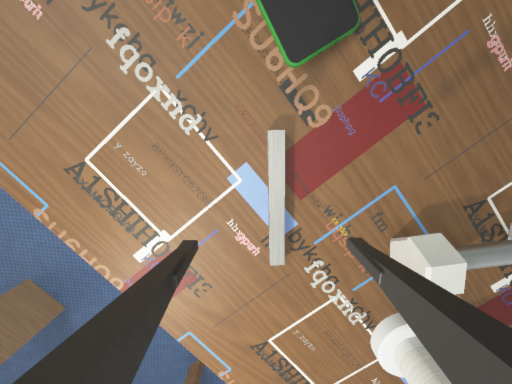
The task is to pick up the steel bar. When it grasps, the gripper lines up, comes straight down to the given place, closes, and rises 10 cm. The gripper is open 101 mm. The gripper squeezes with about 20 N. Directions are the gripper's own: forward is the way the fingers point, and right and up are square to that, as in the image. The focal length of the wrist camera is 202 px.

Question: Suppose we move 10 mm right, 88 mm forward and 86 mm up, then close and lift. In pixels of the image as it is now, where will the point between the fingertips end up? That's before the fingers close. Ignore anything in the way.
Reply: (275, 123)

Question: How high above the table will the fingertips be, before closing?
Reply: 8 mm

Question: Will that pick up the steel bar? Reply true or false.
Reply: false
